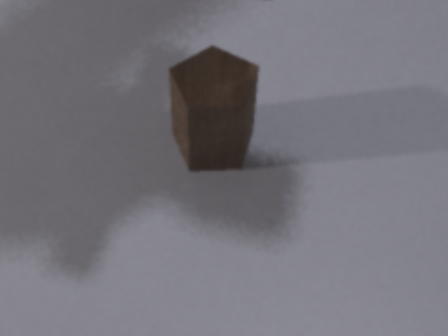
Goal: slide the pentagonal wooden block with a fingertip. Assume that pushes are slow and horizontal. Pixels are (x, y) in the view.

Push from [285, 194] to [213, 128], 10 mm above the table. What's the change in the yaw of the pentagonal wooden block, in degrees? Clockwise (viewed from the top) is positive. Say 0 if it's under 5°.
0
